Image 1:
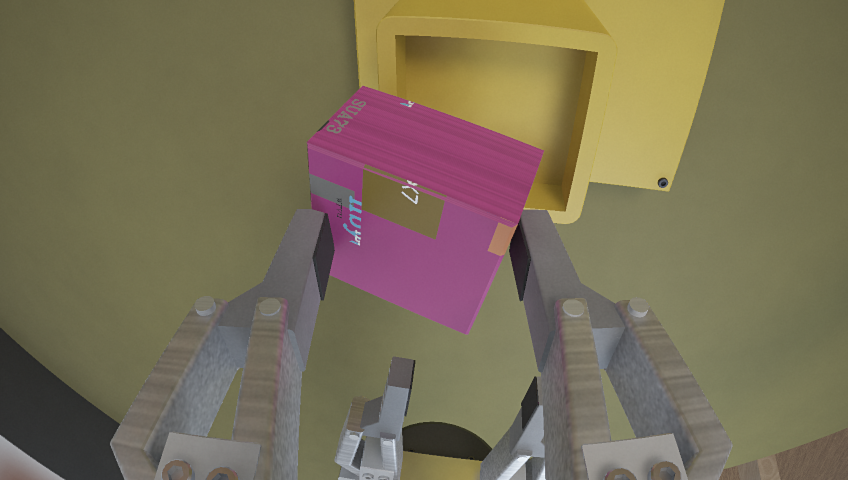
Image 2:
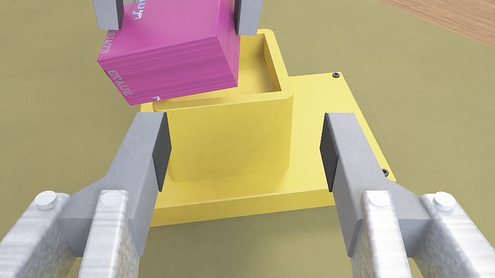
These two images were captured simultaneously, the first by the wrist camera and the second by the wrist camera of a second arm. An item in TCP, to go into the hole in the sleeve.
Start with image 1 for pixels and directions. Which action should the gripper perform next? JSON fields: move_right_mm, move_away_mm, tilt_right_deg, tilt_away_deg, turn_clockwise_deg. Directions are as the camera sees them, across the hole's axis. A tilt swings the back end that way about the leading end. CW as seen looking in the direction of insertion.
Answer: {"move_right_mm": 13.8, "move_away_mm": -13.7, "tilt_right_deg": 14, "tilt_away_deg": -8, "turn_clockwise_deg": -10}
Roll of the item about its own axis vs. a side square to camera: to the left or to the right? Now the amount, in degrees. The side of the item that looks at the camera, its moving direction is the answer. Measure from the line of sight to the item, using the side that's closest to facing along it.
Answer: 13 degrees left
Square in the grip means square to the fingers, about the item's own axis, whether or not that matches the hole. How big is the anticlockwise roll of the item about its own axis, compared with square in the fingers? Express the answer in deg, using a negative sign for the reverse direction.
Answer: -8
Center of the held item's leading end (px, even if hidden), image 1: (437, 182)
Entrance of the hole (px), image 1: (490, 129)
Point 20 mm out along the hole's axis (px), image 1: (488, 163)
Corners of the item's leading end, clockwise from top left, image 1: (366, 87), (540, 150), (494, 262), (360, 207)
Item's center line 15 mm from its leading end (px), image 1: (417, 215)
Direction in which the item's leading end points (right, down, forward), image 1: [0.38, -0.69, 0.61]
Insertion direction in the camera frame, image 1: [0.14, -0.66, 0.74]
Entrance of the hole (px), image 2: (219, 64)
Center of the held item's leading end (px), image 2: (189, 59)
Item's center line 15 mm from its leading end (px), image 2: (177, 35)
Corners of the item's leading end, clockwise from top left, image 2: (151, 36), (240, 17), (236, 87), (133, 105)
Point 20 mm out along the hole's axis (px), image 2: (216, 30)
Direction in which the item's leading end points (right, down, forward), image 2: [0.26, 0.59, 0.76]
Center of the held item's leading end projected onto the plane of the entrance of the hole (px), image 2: (192, 80)
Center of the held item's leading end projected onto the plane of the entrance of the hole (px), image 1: (441, 160)
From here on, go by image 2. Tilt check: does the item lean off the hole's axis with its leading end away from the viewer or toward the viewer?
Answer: Away
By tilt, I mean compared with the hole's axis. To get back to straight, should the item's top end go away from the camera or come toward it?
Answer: Away
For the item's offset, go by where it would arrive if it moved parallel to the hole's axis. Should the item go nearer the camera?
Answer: No
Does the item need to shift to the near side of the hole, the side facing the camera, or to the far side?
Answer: far
